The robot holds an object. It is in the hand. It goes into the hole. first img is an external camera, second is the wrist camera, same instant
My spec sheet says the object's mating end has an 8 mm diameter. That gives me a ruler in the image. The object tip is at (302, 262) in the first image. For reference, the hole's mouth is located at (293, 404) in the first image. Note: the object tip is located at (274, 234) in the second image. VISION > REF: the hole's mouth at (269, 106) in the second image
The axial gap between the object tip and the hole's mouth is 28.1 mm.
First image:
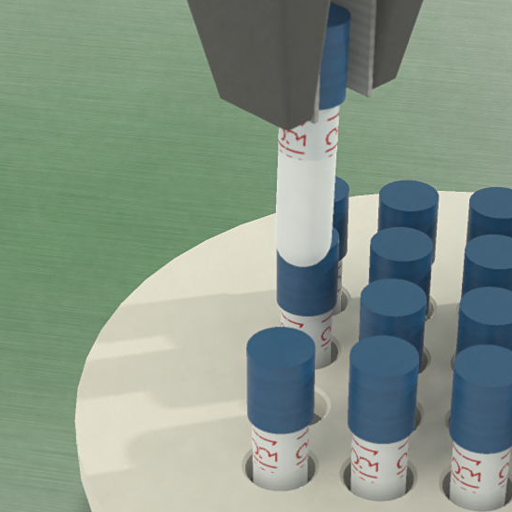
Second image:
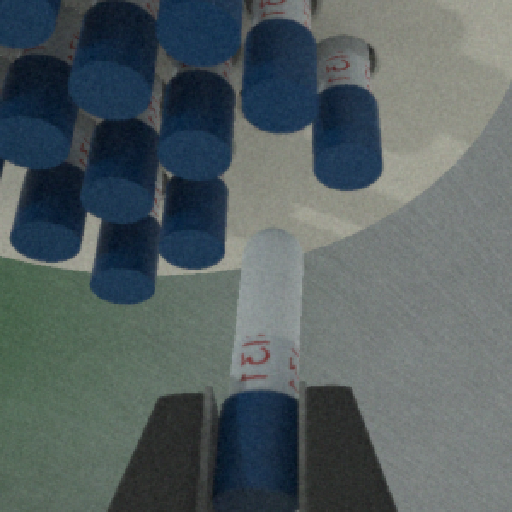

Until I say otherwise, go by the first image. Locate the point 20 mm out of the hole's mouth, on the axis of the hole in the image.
(295, 297)
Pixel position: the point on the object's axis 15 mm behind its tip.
(306, 170)
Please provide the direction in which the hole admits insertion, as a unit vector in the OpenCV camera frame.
[0.00, 0.84, 0.55]
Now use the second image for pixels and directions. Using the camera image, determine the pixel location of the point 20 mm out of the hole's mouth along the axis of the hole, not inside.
(267, 202)
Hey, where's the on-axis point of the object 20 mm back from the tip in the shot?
(265, 361)
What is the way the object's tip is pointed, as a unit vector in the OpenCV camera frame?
[-0.05, -0.77, 0.63]
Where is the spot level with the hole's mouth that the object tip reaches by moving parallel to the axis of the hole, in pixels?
(276, 94)
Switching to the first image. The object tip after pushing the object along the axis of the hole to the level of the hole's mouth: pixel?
(300, 415)
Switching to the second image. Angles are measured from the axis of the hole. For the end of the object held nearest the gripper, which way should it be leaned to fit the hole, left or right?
right
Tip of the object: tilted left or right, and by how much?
Right by 3°
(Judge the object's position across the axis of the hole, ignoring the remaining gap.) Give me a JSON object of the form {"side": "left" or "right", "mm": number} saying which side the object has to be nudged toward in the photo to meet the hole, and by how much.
{"side": "left", "mm": 1.1}
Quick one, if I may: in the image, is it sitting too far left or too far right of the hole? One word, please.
right
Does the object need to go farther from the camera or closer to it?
Farther from the camera, by 2.7 mm.
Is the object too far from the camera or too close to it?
Too close to the camera, by 2.7 mm.
